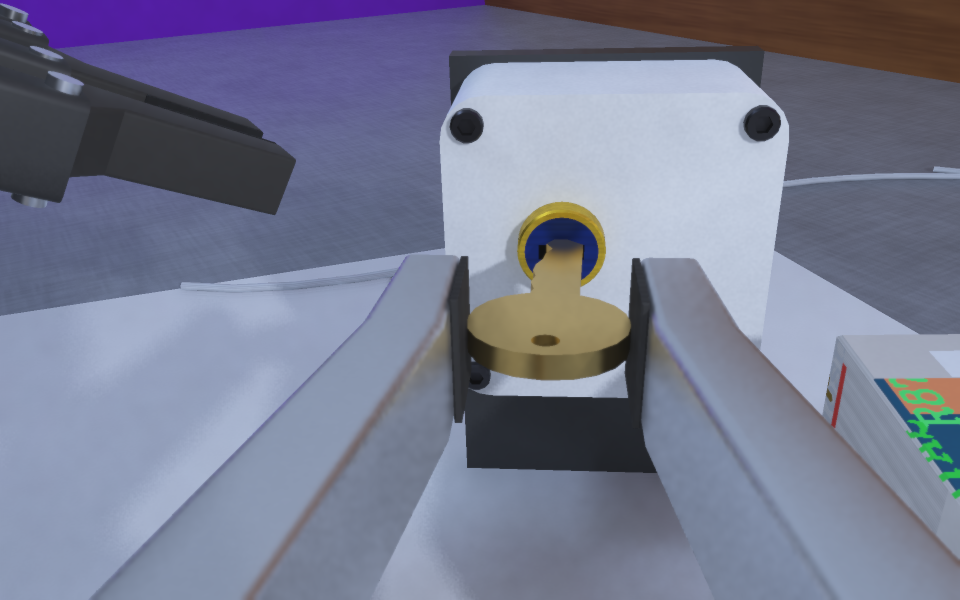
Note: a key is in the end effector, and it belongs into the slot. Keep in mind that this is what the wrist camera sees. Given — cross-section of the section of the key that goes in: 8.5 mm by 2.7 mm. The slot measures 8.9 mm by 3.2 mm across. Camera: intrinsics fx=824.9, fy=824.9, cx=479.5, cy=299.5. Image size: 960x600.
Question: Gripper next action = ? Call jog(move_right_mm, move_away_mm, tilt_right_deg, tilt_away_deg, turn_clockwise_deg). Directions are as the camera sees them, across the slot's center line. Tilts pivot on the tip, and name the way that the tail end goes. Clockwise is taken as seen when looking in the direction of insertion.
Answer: jog(0.1, 2.1, 3, 5, -1)
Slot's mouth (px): (561, 252)
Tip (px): (561, 246)
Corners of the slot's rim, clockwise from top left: (538, 244), (584, 244), (584, 259), (538, 259)
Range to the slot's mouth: 16.3 cm
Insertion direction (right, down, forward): [0.08, -0.44, 0.89]
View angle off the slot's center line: 23 deg
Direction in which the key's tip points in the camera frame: [0.13, -0.35, 0.93]
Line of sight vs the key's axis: 17 deg
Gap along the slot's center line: 2 mm
